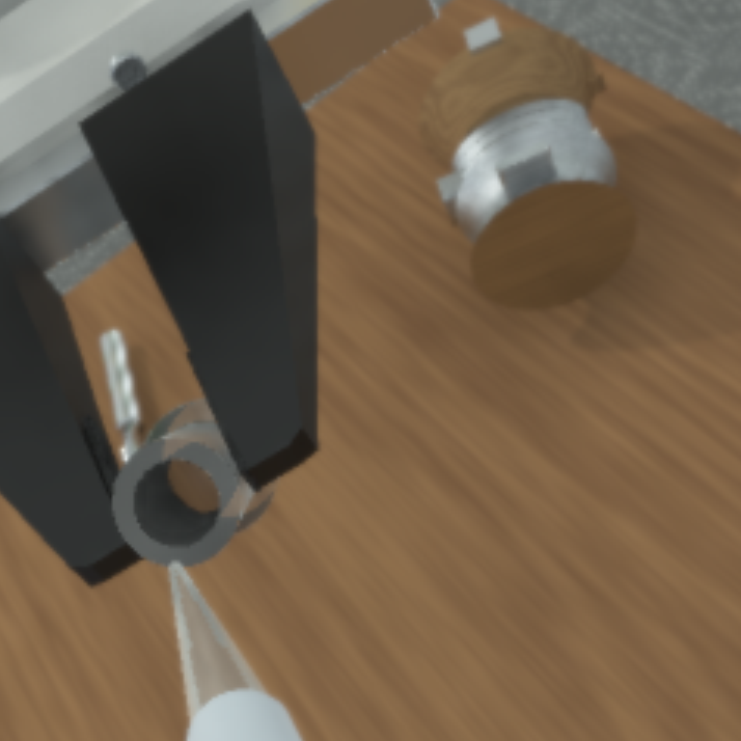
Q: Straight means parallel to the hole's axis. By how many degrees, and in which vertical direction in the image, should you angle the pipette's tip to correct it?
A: 9° down
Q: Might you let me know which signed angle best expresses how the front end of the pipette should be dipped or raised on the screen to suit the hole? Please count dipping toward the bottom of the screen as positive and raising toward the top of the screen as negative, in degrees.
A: +9°
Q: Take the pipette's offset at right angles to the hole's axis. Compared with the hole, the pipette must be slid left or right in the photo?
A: Left
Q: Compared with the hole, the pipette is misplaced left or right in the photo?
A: Right
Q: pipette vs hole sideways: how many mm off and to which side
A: 2 mm, right
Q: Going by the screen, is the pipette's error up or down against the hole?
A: The error is down on the screen.
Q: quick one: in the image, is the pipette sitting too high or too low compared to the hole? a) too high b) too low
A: b
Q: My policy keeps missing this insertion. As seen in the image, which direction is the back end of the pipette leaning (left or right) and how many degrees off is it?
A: Right, 12 degrees
